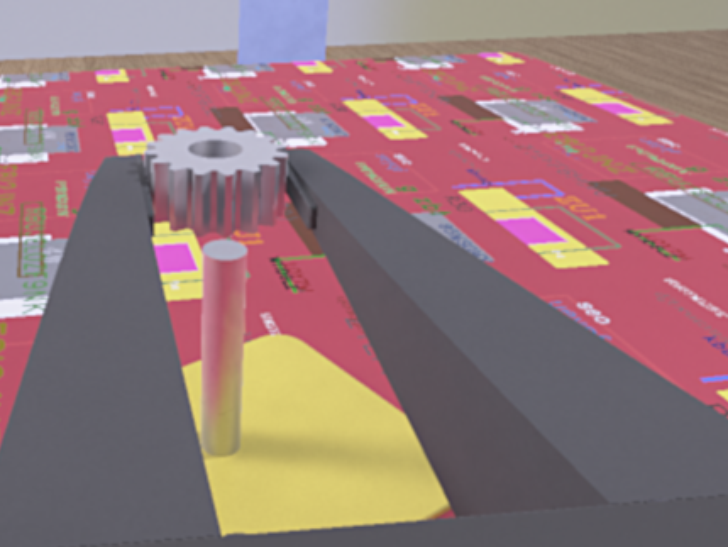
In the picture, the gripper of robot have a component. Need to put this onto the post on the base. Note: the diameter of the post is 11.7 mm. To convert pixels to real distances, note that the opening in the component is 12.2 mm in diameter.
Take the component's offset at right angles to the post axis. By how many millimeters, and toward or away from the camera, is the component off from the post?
25 mm toward the camera.

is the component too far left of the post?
yes
